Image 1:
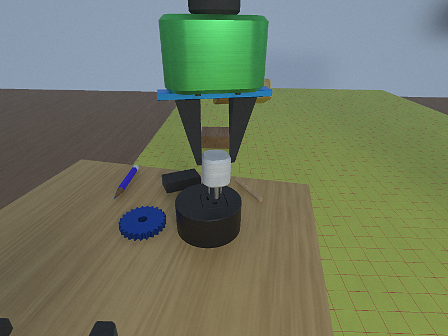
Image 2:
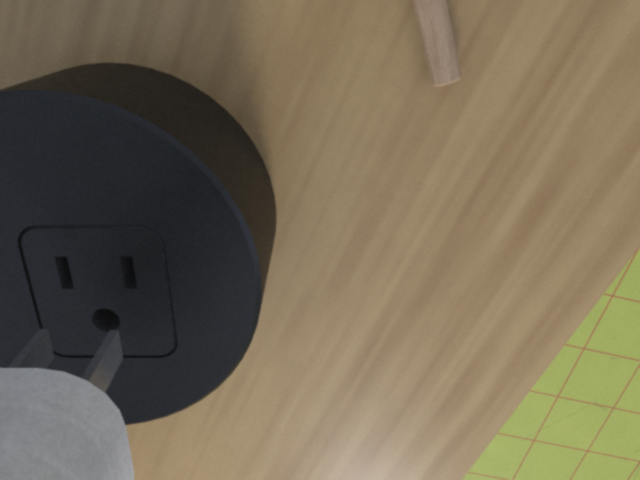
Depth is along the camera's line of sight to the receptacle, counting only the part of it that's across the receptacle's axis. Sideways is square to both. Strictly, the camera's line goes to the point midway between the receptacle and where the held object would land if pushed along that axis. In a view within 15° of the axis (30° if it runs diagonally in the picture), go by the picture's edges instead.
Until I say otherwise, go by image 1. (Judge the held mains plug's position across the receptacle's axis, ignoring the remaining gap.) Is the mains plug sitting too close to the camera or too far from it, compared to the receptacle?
Too close
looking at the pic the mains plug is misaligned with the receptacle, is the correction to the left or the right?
to the left
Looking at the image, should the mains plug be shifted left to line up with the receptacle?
Yes
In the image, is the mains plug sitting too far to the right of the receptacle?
Yes
